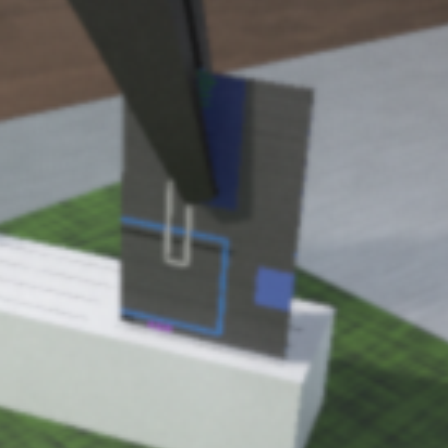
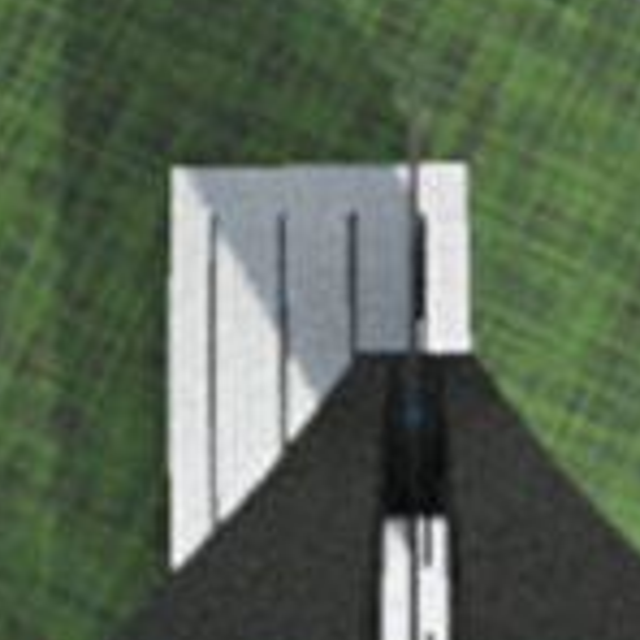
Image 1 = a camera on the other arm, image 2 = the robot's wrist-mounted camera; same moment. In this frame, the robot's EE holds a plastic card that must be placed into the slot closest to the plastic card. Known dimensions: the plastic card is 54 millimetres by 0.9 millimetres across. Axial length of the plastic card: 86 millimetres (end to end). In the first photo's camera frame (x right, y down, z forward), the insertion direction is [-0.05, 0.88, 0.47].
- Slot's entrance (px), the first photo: (198,345)
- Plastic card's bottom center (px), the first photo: (200,339)
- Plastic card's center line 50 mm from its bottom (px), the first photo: (209,193)
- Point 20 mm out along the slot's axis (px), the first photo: (202,289)
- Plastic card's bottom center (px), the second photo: (417,387)
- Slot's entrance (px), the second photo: (425,389)
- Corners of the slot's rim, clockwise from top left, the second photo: (418,217), (426,217), (432,561), (424,561)
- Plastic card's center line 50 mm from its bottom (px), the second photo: (415,378)
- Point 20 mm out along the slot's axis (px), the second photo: (426,385)
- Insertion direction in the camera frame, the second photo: [0.00, 0.18, 0.98]
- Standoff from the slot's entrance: 0.001 m
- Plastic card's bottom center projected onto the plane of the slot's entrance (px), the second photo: (417,387)
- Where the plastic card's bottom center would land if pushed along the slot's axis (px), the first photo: (200,343)

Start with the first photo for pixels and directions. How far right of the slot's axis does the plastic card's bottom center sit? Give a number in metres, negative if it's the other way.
0.001

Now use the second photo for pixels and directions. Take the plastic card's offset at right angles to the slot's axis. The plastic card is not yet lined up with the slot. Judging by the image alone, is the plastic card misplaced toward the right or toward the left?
Toward the left

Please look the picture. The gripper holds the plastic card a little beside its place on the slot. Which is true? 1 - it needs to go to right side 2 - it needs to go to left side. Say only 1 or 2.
1

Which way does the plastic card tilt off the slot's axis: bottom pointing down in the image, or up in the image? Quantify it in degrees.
0°
